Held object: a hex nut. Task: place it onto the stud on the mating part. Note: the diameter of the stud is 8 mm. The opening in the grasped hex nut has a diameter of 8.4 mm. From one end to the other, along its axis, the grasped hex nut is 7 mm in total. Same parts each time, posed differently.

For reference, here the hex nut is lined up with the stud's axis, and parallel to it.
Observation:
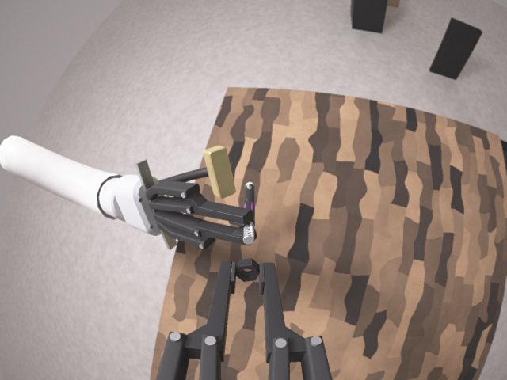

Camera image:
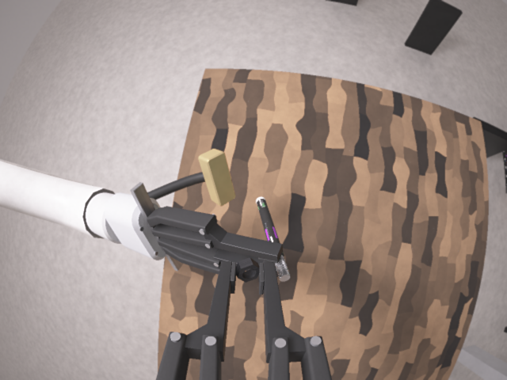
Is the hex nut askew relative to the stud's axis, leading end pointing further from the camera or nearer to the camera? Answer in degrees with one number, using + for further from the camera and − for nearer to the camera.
5

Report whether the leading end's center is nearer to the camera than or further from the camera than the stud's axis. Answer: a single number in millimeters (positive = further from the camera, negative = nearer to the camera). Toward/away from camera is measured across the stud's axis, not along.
-25

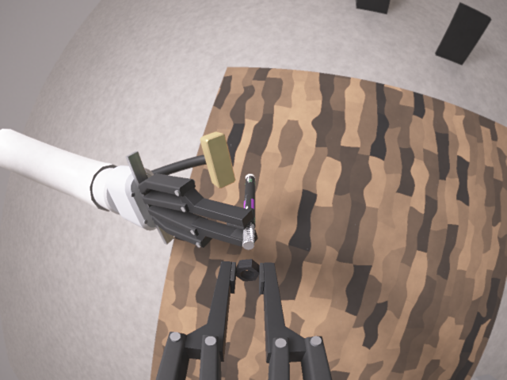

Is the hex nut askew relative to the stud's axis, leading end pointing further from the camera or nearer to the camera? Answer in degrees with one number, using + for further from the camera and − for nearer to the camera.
0

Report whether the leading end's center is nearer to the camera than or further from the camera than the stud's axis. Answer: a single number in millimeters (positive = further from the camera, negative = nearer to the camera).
4

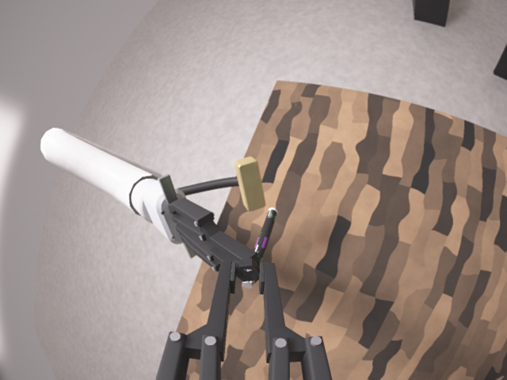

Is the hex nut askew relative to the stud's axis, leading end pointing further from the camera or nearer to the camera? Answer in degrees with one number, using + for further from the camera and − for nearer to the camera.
8

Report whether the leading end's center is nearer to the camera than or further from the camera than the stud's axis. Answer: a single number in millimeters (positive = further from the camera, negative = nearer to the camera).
-26

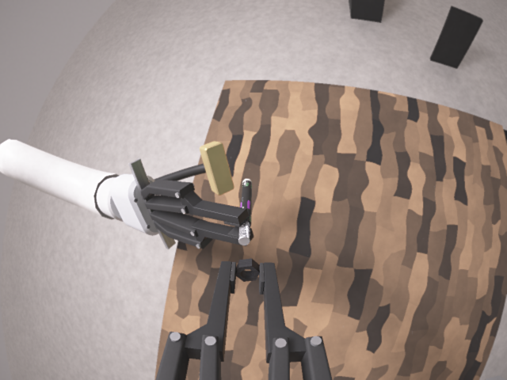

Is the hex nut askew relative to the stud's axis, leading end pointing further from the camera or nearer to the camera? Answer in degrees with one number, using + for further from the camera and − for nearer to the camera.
0

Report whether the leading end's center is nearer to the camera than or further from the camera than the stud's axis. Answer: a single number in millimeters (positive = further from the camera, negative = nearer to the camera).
2

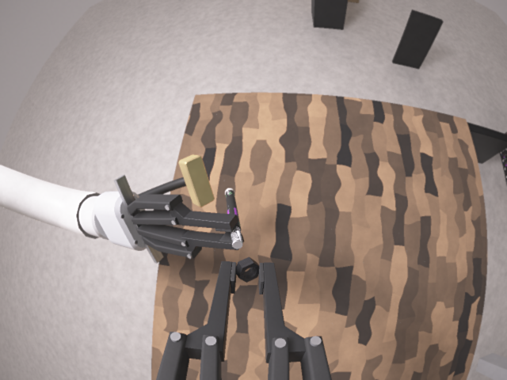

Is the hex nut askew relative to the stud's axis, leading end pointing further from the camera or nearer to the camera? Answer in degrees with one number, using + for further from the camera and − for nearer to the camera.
0

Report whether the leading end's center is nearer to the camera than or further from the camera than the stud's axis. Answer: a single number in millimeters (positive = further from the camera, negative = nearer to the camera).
-4

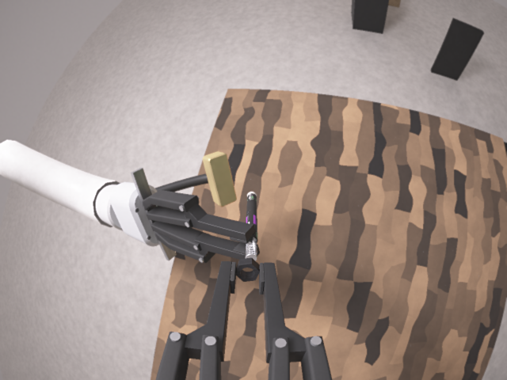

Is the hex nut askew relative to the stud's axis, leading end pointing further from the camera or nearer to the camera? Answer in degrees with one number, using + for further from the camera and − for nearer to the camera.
6

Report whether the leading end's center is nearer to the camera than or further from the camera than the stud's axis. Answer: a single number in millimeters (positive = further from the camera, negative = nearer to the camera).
-4
